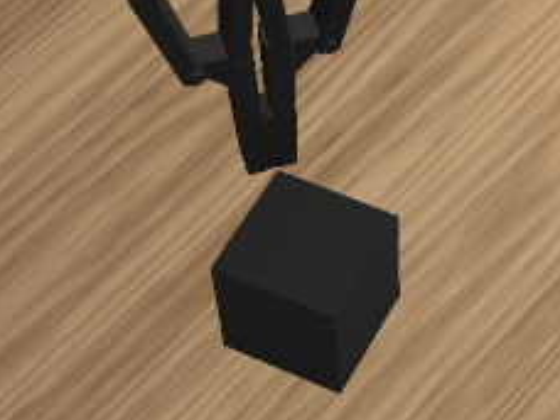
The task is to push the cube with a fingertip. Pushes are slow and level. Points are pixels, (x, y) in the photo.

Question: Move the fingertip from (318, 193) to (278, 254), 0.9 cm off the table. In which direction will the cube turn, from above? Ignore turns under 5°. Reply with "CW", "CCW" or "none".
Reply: CCW

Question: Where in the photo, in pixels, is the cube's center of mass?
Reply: (309, 282)
